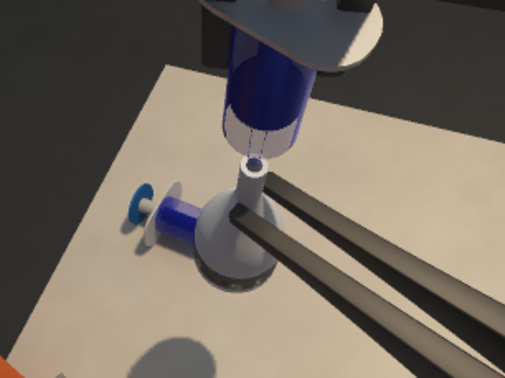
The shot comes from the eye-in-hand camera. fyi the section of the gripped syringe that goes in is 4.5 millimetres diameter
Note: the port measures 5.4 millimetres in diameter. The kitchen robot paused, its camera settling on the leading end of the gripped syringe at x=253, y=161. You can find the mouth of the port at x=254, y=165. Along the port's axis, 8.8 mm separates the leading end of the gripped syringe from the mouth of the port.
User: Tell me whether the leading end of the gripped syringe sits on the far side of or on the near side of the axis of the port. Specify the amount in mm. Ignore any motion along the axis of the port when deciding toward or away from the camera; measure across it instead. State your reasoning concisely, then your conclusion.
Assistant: Leading end at x=253, y=161, port at x=254, y=165
Gap along the axis ≈ 8.8 mm
Pushed straight in, it lands at x=250, y=175
Its miss has a component of 11.4 px to the near side
Scale that way ≈ 2.76 px/mm
Offset = 11.4 / 2.76 = 4.1 mm
Answer: Near side, 4.1 mm
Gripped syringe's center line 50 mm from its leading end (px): x=276, y=48
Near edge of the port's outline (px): x=252, y=172
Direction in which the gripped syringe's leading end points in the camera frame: [-0.05, 0.35, 0.93]
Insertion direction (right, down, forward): [-0.05, 0.35, 0.93]
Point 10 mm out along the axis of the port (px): x=258, y=148
